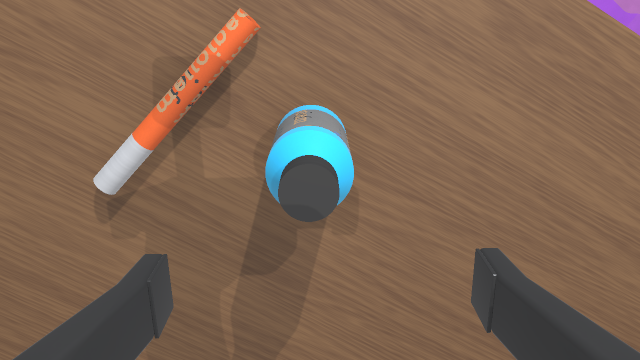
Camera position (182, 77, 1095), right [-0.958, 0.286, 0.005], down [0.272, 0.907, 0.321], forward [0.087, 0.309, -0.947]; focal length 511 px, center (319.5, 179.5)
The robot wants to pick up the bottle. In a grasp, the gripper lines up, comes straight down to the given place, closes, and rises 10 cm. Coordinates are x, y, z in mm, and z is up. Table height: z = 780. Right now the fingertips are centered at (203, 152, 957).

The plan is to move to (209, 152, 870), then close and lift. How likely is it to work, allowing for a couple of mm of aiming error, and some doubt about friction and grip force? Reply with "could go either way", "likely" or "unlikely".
likely

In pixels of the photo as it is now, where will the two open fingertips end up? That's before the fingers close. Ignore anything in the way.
(209, 188) and (406, 185)

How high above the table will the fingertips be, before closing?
90 mm

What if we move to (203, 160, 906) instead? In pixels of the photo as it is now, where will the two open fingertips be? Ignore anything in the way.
(212, 233) and (440, 229)

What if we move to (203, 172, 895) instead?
(226, 245) and (439, 241)

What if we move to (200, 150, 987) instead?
(147, 330) and (519, 323)

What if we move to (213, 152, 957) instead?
(139, 289) and (439, 284)
